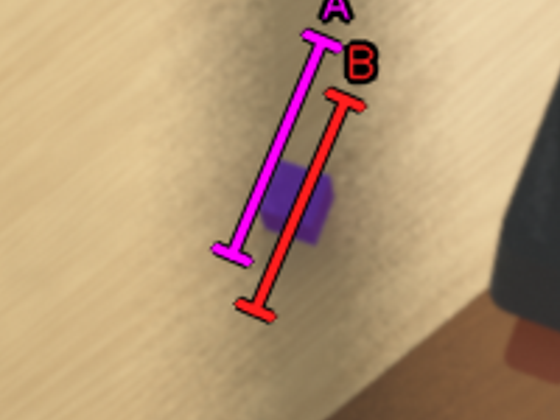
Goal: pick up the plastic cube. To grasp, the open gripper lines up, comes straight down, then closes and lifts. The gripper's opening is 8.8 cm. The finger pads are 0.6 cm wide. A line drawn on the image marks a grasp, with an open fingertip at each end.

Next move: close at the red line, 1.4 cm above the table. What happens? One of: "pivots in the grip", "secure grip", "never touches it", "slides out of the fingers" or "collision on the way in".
secure grip
